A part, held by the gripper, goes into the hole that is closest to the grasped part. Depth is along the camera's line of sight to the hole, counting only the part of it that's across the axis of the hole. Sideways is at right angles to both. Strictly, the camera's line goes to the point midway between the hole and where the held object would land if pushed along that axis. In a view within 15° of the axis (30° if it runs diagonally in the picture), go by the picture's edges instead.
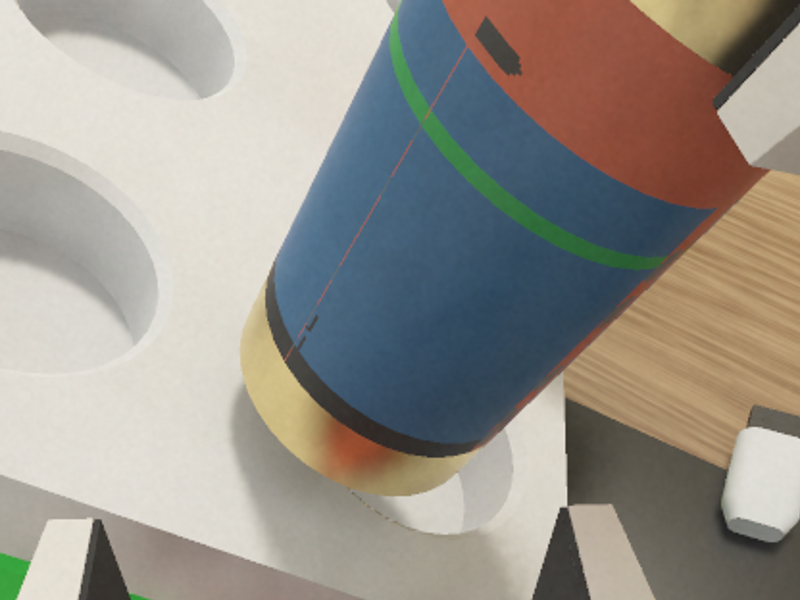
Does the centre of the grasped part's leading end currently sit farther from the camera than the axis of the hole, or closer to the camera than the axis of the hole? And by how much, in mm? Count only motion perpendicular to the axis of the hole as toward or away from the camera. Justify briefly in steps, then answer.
Leading end at [358, 389], hole at [420, 421]
Gap along the axis ≈ 9.7 mm
Pushed straight in, it lands at [332, 423]
Its miss has a component of 58.9 px closer to the camera
Scale that way ≈ 3.91 px/mm
Offset = 58.9 / 3.91 = 15.1 mm
Answer: Closer, 15.1 mm
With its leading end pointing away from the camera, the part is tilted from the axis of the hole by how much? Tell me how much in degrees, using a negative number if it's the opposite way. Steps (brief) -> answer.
Leading end at [358, 389]
50 mm back along its center line: [545, 133]
If it were straight, that would be at [555, 135]
The difference has a component of 5.0 px closer to the camera
At about 4.01 px/mm, that's 5.0 / 4.01 = 1.2 mm
Its tail end leans asin(1.2 / 50) = 1° that way, so its leading end points farther from the camera
Answer: 1
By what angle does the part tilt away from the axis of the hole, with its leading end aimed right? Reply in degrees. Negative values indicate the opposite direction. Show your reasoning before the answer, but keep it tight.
Leading end at [358, 389]
50 mm back along its center line: [545, 133]
If it were straight, that would be at [555, 135]
The difference has a component of 8.2 px left
At about 8.76 px/mm, that's 8.2 / 8.76 = 0.9 mm
Its tail end leans asin(0.9 / 50) = 1° that way, so its leading end points right
Answer: 1
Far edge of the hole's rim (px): [467, 361]
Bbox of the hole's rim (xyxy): [309, 322, 518, 528]
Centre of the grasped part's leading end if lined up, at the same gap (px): [448, 390]
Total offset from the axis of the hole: 19.0 mm
